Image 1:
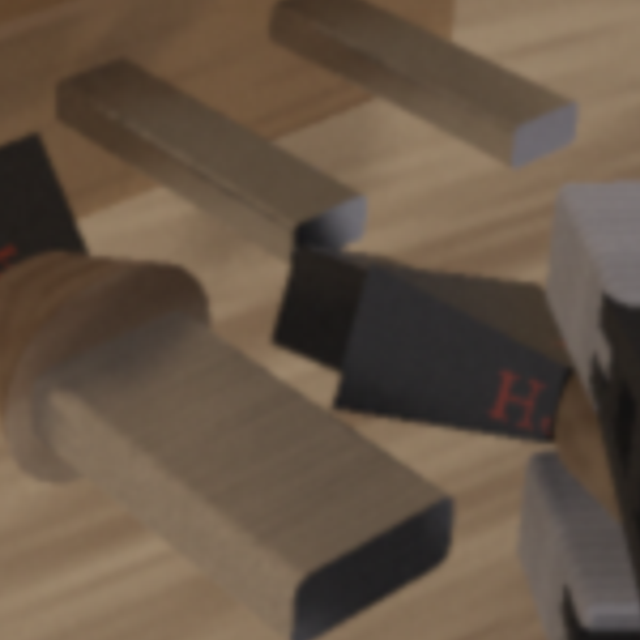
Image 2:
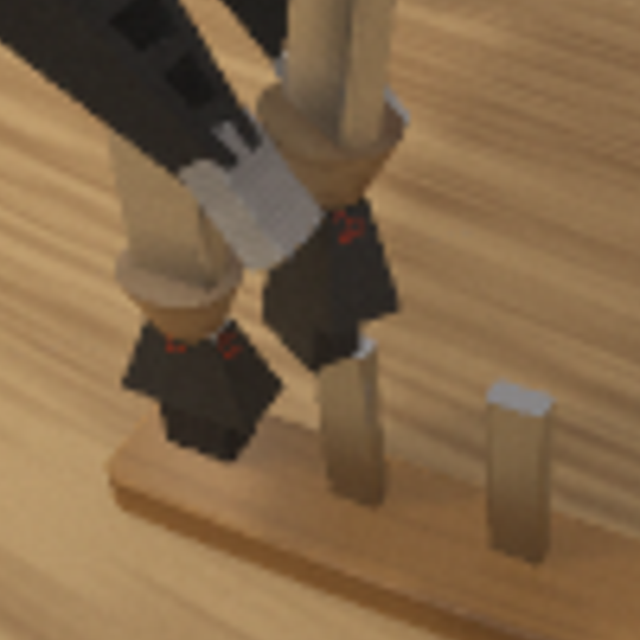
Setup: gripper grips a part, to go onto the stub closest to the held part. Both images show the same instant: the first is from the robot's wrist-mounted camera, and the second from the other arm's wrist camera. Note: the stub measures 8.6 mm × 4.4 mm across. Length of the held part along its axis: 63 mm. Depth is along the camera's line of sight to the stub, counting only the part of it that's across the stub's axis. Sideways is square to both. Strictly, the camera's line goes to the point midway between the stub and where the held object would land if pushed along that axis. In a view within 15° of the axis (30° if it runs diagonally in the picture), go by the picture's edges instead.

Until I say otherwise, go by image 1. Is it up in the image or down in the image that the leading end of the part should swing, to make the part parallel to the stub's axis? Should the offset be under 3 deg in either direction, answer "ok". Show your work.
Leading end at (326, 298)
20 mm back along its center line: (533, 381)
If it were straight, that would be at (514, 417)
The difference has a component of 41.0 px up in the image
At about 13.33 px/mm, that's 41.0 / 13.33 = 3.1 mm
Its rear end leans asin(3.1 / 20) = 9° that way, so its leading end points down in the image
Answer: Up

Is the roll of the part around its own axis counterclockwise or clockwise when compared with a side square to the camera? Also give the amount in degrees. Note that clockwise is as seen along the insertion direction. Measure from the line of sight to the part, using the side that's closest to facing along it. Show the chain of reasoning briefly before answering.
Across its leading end, its midline runs from (313, 347) to (339, 248)
Square to the camera, that would run from (308, 346) to (344, 250)
So it's rolled about 9° counterclockwise
Answer: Counterclockwise, 9 deg

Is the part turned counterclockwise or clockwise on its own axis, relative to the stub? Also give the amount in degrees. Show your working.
Across its leading end, its midline runs from (313, 347) to (339, 248)
Matched to the stub, that would run from (328, 343) to (325, 252)
So it's rolled about 27° clockwise
Answer: Clockwise, 27 deg

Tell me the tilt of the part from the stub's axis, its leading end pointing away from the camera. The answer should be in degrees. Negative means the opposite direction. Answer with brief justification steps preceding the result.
If it were straight, the part would be seen about 55° from end-on
It's seen about 55° from end-on
Its rear end leans 55 - 55 = 0°
Answer: 0

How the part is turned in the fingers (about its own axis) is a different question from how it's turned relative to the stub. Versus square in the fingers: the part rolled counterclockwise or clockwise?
Clockwise

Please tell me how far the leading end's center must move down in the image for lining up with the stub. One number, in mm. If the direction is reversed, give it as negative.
-4.7

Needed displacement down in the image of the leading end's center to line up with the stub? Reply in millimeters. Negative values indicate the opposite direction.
-4.7

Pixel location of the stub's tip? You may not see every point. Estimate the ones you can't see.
(329, 232)

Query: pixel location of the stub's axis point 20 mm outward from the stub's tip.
(515, 344)

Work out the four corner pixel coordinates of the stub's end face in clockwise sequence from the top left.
(292, 226), (367, 192), (364, 237), (290, 271)

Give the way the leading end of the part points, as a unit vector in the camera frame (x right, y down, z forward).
[-0.67, -0.19, 0.72]

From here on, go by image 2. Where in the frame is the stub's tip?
(343, 341)

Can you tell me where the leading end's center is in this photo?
(310, 338)

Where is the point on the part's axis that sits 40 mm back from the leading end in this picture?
(332, 85)

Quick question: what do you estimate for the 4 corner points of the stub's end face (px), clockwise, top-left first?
(324, 323), (377, 340), (362, 360), (308, 342)

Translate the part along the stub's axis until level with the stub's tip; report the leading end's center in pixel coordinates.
(312, 353)

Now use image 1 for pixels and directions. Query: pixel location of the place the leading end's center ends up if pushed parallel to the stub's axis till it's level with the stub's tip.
(302, 282)

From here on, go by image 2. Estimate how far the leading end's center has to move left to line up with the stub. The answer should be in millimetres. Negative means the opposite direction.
-4.5

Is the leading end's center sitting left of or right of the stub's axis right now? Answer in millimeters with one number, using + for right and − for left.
-4.5
